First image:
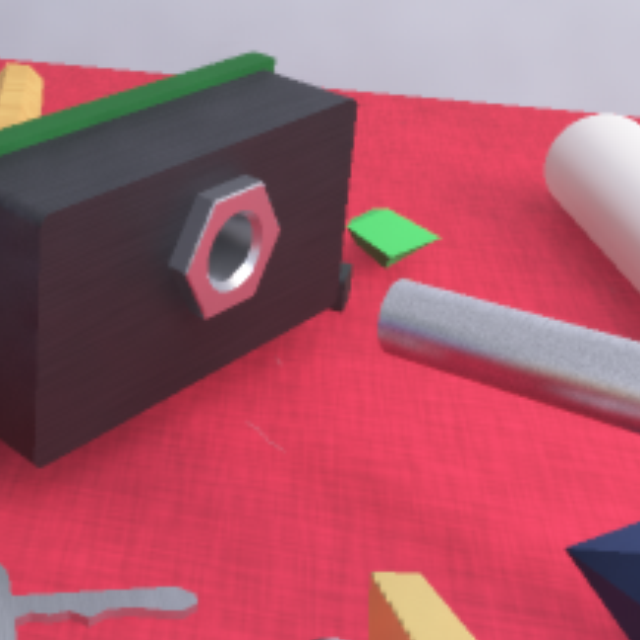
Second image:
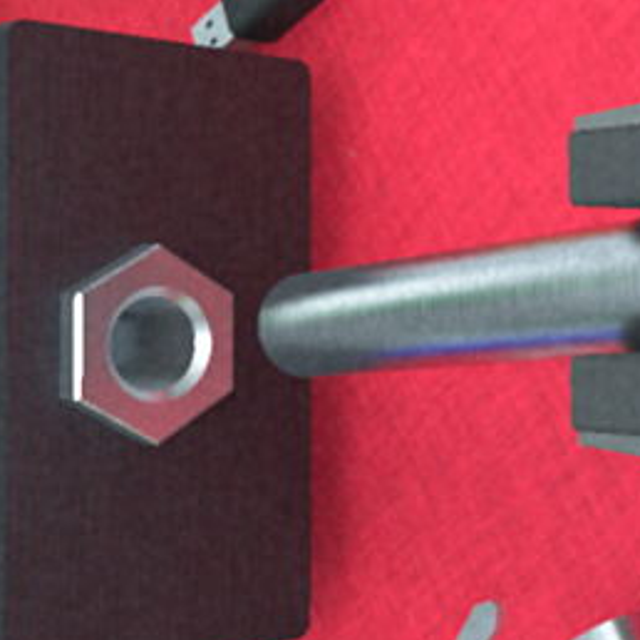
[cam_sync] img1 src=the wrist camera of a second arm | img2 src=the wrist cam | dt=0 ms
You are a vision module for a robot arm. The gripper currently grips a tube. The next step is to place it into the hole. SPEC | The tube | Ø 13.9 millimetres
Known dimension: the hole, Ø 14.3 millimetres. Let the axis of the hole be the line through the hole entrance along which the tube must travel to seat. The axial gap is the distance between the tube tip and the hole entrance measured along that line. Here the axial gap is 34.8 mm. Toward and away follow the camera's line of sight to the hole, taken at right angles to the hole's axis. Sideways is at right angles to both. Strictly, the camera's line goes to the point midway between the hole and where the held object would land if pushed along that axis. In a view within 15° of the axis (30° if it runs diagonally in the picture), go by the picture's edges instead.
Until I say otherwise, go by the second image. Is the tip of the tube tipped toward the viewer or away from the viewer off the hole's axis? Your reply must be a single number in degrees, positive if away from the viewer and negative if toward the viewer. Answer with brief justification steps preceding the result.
If it were straight, the tube would be seen about 37° from end-on
It's seen about 30° from end-on
Its rear end leans 37 - 30 = 7° toward the viewer, so its tip points away from the viewer
Answer: 7
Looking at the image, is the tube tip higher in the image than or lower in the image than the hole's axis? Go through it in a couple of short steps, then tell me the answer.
Tip at x=305, y=325, hole at x=159, y=344
Gap along the axis ≈ 34.8 mm
Pushed straight in, it lands at x=160, y=323
Its miss has a component of 20.8 px toward the top of the picture
Scale that way ≈ 6.77 px/mm
Offset = 20.8 / 6.77 = 3.1 mm
Answer: Higher
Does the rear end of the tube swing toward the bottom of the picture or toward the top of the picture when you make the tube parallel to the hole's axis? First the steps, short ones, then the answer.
Tip at x=305, y=325
50 mm back along its center line: x=540, y=298
If it were straight, that would be at x=581, y=329
The difference has a component of 30.0 px toward the top of the picture
At about 9.0 px/mm, that's 30.0 / 9.0 = 3.3 mm
Its rear end leans asin(3.3 / 50) = 4° that way, so its tip points toward the bottom of the picture
Answer: Down
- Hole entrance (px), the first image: x=235, y=251
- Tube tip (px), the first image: x=396, y=316
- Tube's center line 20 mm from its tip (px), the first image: x=505, y=348
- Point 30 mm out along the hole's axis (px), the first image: x=364, y=311
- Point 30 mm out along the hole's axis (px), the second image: x=283, y=348
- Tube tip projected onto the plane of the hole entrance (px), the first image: x=245, y=246
